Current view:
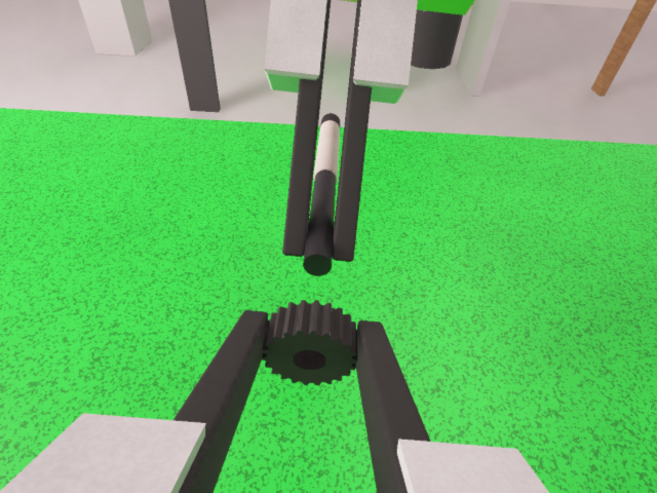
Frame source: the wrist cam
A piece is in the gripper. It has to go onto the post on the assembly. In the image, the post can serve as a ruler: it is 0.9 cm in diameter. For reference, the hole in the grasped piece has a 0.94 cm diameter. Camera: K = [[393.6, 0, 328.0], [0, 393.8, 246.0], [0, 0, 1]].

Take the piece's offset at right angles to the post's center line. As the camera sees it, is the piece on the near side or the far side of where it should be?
the far side

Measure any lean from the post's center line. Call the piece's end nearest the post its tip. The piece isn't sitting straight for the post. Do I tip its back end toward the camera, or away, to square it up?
Toward

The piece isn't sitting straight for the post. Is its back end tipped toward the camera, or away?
Away
